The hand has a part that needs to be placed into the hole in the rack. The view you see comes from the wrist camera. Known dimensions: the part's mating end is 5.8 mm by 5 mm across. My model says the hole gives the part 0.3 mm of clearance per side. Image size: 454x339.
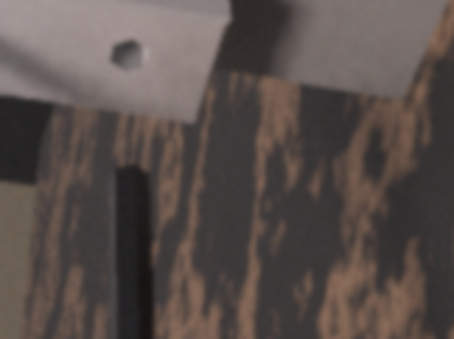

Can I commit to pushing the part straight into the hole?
Yes. It's lined up and straight, so slide it straight in.
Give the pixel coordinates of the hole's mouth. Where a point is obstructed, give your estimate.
(128, 55)
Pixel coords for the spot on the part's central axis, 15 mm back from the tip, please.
(131, 253)
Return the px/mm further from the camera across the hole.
5.2
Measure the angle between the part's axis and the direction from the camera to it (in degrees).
42
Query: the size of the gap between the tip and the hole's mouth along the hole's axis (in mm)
28
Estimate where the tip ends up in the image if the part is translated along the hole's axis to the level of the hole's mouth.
(127, 55)
